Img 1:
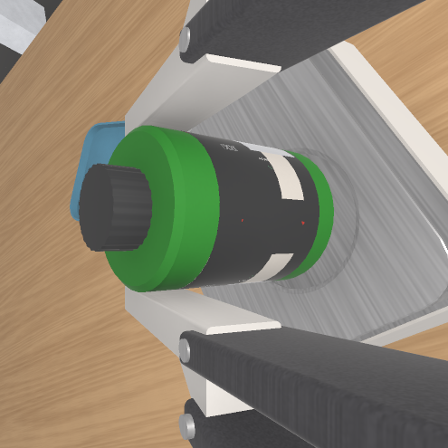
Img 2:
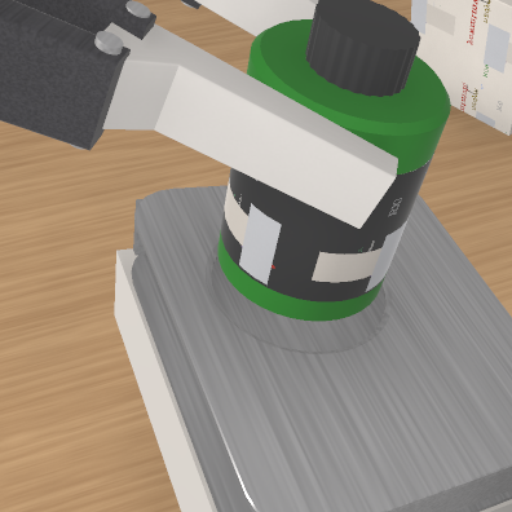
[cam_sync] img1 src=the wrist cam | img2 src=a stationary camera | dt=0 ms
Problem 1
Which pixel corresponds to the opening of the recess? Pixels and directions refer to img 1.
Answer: (288,221)
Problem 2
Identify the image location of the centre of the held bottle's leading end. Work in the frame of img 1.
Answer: (278,216)
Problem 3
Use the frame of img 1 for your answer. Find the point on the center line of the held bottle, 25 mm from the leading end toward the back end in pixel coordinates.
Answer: (232,213)
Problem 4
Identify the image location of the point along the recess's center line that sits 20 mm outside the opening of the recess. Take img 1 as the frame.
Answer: (254,220)
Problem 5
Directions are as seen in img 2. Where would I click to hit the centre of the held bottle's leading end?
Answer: (301,264)
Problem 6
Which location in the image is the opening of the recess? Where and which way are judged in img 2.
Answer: (302,281)
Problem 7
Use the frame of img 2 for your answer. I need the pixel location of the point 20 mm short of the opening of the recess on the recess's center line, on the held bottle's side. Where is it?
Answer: (316,235)
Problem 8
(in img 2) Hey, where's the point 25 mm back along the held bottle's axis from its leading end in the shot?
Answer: (319,201)
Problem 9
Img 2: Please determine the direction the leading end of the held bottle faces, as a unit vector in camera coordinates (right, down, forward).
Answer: [-0.31, 0.68, 0.67]
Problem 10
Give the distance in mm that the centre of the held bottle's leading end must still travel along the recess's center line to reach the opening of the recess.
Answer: 8.7 mm
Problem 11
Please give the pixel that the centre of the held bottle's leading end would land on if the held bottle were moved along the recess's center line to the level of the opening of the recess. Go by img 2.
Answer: (296,284)
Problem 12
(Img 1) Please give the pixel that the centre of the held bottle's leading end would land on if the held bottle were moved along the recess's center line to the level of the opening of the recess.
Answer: (292,216)
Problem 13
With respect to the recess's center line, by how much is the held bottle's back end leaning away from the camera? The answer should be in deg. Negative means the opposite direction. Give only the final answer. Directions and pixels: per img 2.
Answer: 0
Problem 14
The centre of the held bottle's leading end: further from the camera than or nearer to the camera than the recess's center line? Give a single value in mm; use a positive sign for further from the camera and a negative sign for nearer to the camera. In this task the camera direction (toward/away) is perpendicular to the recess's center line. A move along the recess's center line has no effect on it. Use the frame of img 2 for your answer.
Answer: -1.9
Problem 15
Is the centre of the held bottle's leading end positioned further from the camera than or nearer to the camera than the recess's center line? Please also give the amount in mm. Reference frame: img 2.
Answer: 1.9 mm nearer
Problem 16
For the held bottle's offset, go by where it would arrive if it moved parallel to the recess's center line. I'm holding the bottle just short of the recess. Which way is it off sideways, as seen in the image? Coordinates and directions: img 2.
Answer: Left.
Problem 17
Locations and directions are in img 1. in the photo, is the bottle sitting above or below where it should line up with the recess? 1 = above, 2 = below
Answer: 1
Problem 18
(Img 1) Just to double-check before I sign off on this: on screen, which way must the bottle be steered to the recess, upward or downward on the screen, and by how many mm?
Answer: Downward, 2.0 mm
